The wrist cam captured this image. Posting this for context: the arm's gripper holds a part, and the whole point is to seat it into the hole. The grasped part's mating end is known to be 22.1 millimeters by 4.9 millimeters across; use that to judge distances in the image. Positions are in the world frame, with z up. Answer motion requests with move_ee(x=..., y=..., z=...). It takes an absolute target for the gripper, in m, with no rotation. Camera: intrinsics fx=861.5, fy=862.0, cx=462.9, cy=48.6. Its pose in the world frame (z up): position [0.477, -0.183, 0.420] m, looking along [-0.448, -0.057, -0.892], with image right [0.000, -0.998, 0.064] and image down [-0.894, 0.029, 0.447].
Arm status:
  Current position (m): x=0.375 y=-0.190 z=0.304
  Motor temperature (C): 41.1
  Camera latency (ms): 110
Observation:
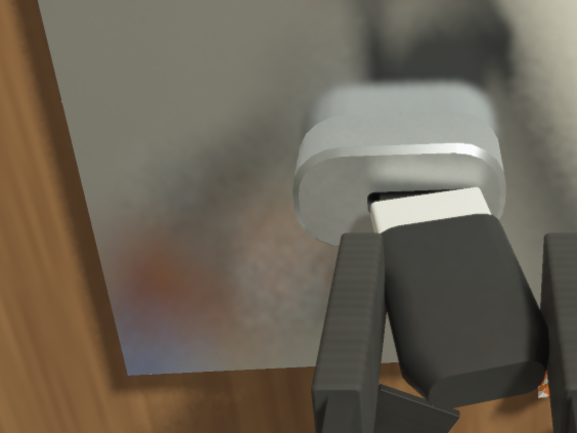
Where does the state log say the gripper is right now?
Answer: x=0.375 y=-0.190 z=0.304
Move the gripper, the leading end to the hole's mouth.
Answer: move_ee(x=0.374, y=-0.190, z=0.302)
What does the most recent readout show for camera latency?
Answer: 110 ms
